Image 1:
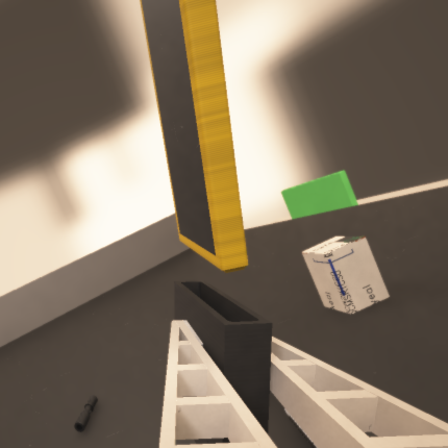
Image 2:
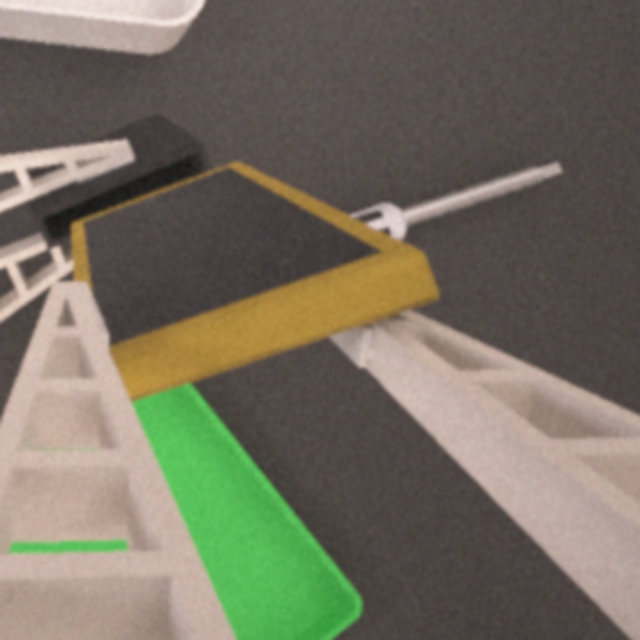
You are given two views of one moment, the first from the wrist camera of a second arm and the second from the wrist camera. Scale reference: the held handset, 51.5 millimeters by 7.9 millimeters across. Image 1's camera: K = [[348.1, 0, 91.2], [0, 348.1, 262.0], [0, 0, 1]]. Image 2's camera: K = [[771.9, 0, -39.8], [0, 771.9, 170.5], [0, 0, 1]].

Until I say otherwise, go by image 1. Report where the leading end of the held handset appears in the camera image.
[207, 254]
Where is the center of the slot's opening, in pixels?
[211, 297]
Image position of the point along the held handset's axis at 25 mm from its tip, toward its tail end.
[197, 184]
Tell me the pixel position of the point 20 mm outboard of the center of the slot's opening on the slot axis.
[212, 239]
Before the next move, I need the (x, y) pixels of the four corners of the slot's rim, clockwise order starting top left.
[180, 282], [200, 281], [260, 320], [229, 322]
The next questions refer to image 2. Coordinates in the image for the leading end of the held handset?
[157, 204]
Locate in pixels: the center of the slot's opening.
[124, 197]
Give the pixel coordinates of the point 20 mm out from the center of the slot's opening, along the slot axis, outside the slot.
[139, 217]
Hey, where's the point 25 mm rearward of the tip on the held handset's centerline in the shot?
[169, 220]
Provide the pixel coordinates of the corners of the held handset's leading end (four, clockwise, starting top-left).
[75, 225], [236, 165], [242, 182], [82, 242]
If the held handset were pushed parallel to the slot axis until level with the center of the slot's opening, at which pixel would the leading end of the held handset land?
[145, 191]
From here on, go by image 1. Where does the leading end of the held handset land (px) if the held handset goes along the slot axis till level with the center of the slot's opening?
[207, 292]
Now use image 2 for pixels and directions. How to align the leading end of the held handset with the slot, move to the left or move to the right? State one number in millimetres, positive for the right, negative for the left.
-7
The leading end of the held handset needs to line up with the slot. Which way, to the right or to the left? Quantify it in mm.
7 mm left
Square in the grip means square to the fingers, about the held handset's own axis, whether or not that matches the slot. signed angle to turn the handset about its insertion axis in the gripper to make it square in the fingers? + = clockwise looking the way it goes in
+22°
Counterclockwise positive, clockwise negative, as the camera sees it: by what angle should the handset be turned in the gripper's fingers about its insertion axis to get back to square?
-22°
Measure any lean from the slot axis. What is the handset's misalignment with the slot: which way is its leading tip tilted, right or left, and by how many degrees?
Right, 8 degrees
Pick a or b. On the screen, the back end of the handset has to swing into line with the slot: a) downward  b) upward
a
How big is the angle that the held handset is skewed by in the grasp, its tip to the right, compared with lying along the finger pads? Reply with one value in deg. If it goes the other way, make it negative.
8
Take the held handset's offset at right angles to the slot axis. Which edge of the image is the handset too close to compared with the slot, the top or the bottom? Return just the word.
top
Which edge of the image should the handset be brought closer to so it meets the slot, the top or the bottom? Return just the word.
bottom
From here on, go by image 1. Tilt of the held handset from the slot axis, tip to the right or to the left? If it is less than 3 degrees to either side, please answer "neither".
Right
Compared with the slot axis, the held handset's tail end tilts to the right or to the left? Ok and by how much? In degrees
8 degrees left
